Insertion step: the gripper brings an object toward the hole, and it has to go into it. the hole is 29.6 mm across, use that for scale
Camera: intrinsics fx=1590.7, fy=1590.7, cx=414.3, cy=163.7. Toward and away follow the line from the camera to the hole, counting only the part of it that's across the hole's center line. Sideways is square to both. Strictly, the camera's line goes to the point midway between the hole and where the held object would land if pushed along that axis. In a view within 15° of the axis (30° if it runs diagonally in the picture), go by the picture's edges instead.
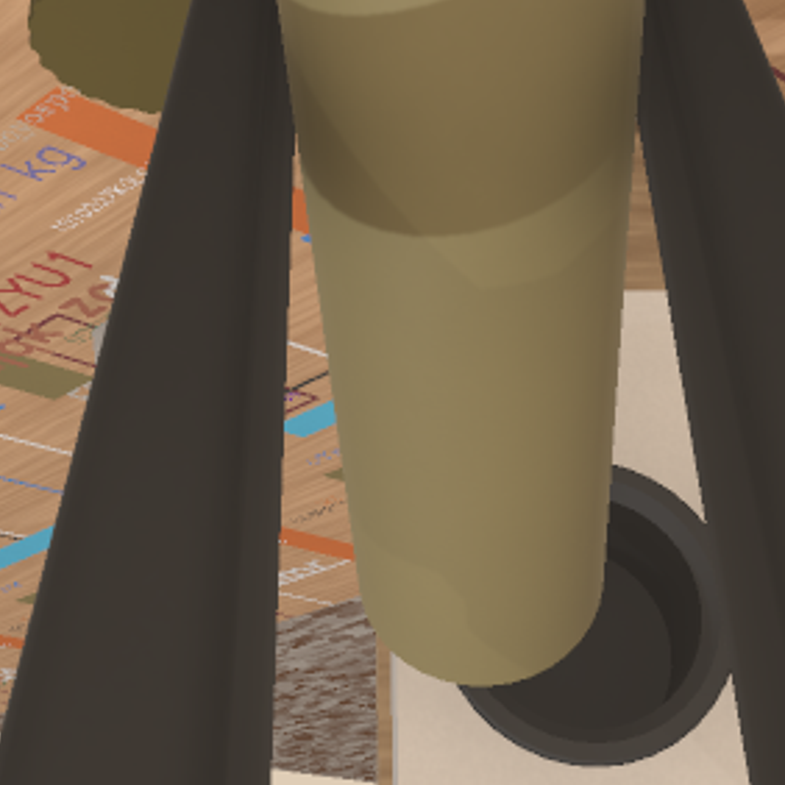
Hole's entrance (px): [588, 604]
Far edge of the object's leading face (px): [521, 474]
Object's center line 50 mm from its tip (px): [471, 301]
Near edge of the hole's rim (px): [550, 716]
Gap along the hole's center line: 13 mm
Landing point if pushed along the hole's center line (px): [473, 600]
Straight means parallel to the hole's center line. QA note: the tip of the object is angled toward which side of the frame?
Right
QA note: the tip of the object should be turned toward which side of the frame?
Left
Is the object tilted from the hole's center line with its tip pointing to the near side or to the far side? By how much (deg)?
Near side, 12°
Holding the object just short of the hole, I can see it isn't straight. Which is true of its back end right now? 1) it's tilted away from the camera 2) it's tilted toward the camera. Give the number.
1
